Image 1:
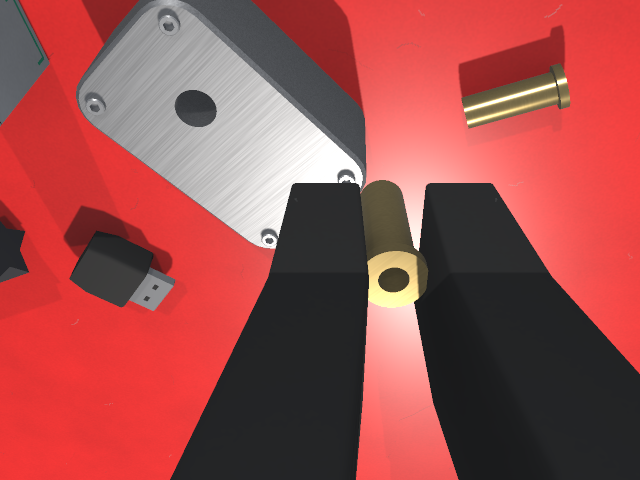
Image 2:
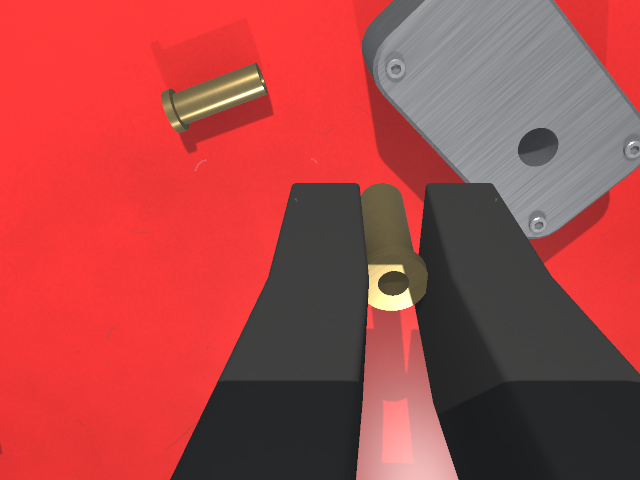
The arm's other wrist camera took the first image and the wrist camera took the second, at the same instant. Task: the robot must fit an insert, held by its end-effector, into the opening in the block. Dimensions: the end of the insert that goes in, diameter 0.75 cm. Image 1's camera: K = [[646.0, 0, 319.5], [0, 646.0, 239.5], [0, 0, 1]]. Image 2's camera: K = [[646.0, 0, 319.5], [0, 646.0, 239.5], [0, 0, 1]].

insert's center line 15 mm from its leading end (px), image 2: (388, 251)
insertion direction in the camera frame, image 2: [-0.04, -0.45, 0.89]
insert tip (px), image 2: (381, 202)
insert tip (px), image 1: (381, 199)
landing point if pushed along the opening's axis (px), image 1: (376, 114)
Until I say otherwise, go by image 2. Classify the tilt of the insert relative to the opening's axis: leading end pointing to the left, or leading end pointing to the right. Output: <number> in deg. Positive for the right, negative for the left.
+2.2
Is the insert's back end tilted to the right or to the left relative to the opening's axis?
left
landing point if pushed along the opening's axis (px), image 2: (364, 147)
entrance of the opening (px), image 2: (538, 147)
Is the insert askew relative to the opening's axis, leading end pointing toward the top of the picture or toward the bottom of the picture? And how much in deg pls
7.0° up
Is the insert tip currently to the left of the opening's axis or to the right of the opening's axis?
left
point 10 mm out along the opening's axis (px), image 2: (554, 163)
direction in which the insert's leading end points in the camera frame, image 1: [0.00, -0.56, 0.83]
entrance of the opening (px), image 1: (195, 108)
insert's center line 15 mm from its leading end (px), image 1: (388, 248)
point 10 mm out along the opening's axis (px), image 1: (186, 134)
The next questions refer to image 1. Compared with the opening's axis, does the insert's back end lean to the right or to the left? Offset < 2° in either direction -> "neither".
neither
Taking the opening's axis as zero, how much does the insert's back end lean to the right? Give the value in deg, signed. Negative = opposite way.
+1.0
